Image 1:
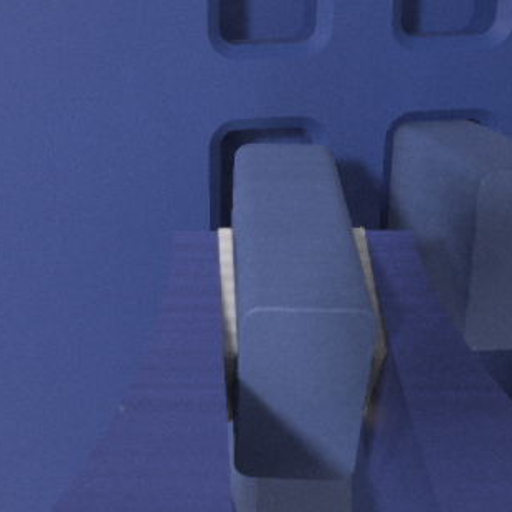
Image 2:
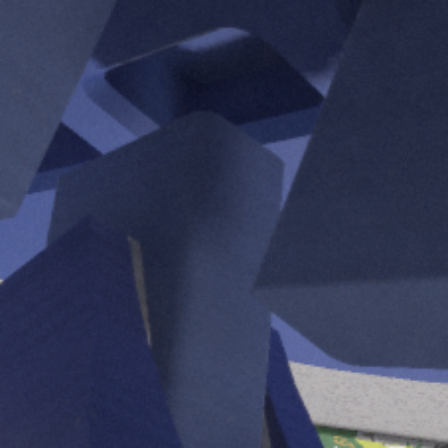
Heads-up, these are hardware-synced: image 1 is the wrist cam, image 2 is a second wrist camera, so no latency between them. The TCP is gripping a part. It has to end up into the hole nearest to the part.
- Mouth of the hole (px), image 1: (268, 209)
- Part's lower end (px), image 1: (278, 219)
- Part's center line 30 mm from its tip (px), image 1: (294, 345)
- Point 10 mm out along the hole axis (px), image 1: (280, 228)
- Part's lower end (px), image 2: (165, 172)
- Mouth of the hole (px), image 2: (201, 101)
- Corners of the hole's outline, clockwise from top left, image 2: (89, 87), (240, 35), (328, 118), (170, 153)
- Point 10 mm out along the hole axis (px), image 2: (169, 176)
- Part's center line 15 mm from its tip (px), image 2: (148, 292)
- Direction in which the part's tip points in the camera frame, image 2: [0.19, -0.90, 0.38]
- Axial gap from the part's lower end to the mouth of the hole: 9.2 mm
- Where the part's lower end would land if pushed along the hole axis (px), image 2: (194, 104)
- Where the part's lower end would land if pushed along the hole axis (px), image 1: (267, 202)
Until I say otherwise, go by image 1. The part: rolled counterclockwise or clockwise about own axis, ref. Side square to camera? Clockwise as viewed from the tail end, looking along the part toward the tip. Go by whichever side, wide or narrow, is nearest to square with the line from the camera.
Clockwise
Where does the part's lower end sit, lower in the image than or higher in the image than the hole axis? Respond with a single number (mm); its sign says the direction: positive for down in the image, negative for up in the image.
-1.2
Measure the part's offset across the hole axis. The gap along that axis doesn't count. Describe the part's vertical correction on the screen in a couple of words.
Move it down
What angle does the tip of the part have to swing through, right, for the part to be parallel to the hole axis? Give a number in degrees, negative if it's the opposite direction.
-7
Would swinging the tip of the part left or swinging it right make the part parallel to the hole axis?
Left
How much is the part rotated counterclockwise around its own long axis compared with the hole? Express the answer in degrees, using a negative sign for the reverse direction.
-1
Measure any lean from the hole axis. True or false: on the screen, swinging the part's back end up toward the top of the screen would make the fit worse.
False
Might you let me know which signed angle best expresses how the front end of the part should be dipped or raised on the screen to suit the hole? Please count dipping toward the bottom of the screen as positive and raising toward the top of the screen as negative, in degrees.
+13°
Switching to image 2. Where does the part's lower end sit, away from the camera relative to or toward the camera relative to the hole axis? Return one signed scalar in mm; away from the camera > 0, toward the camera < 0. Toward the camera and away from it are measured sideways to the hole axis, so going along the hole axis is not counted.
1.0
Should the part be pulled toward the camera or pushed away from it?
pulled
